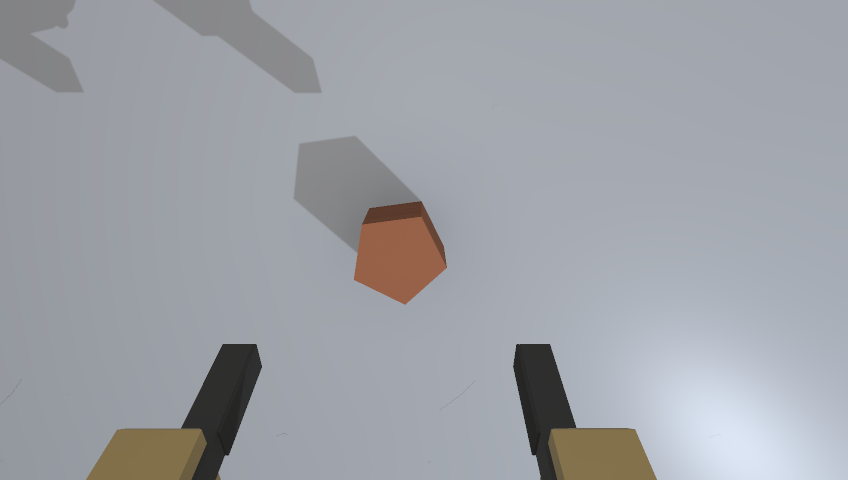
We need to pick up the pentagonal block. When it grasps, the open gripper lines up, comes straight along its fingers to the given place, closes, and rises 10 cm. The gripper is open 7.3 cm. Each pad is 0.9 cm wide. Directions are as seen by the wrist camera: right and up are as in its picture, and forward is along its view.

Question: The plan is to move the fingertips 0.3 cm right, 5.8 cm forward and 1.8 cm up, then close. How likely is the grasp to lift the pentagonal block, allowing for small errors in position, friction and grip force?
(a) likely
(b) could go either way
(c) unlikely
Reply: b
